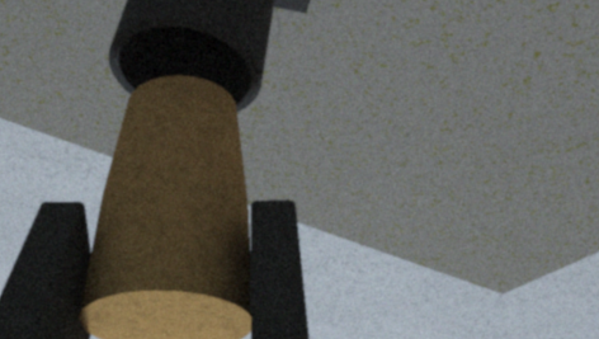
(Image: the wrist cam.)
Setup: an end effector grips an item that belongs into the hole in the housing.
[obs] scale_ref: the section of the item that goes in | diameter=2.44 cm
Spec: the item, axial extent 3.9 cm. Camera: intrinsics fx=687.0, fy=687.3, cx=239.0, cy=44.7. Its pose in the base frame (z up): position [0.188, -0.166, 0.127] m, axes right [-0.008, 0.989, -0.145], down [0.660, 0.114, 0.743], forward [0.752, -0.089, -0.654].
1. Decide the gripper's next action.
Tilt the item's rear end 8° left, pivoting on its tip. Shift the item 1 mm left and 6 mm toward the camera. Then push it straight in.

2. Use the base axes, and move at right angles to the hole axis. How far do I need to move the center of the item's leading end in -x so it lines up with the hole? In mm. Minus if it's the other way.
6

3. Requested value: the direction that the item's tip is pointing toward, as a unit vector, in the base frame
[0.00, -0.14, -0.99]

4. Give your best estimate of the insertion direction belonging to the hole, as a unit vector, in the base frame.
[0.00, 0.00, -1.00]

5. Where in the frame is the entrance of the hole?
(184, 72)

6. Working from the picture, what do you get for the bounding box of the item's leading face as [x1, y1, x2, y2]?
[128, 75, 236, 139]

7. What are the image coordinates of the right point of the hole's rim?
(249, 88)

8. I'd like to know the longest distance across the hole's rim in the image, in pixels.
135 px

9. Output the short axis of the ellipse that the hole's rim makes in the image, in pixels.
82 px

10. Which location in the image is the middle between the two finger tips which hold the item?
(171, 256)

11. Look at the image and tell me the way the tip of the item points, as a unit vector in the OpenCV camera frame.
[0.00, -0.75, 0.66]

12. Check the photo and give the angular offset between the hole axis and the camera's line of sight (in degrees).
52°

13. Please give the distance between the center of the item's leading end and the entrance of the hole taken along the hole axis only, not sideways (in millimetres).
4 mm

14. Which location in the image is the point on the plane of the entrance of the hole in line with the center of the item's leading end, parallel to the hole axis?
(186, 93)

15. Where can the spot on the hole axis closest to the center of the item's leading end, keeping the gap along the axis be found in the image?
(180, 88)

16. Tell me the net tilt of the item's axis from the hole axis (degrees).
8°
